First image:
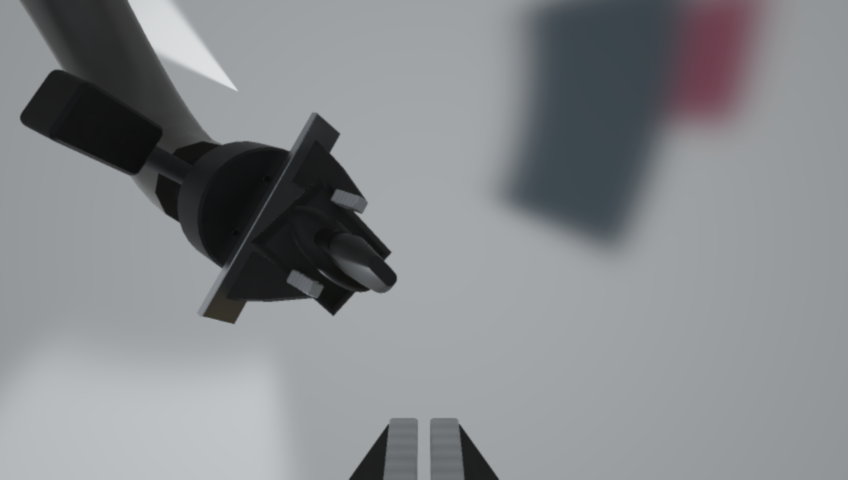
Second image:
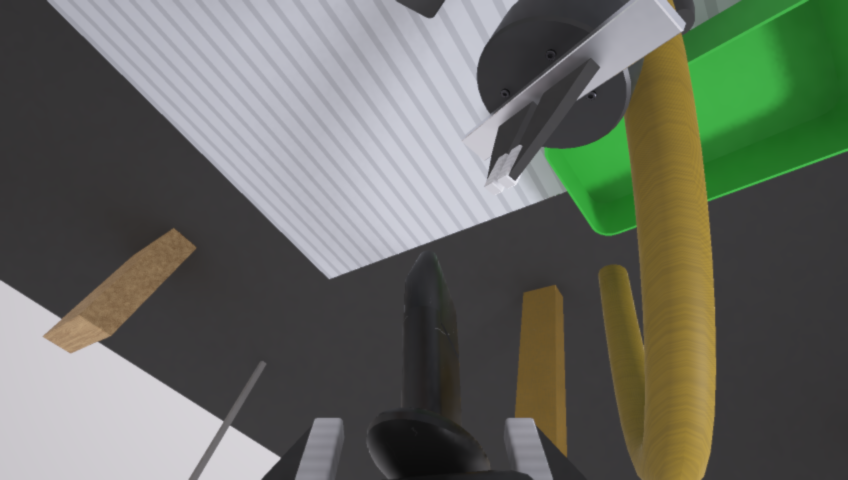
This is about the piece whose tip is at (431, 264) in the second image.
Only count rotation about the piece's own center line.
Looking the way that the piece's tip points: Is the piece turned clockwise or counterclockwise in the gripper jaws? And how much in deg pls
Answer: 17° counterclockwise

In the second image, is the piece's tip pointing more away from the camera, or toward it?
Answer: away

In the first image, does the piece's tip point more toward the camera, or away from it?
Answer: toward

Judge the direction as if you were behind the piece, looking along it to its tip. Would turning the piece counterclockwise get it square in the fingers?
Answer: no

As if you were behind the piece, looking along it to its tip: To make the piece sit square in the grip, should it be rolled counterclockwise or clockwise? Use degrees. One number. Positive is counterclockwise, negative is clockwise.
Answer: -17
